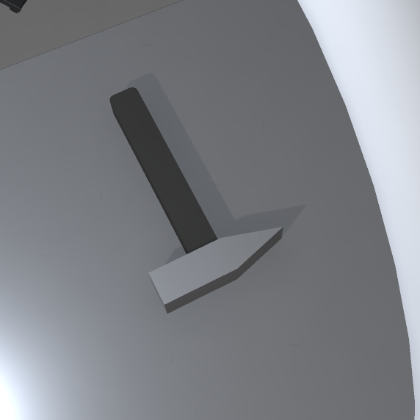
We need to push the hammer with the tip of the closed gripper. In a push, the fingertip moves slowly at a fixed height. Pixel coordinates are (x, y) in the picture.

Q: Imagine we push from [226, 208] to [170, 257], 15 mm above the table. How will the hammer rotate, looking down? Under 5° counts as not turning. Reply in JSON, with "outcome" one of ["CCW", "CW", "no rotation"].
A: {"outcome": "CCW"}
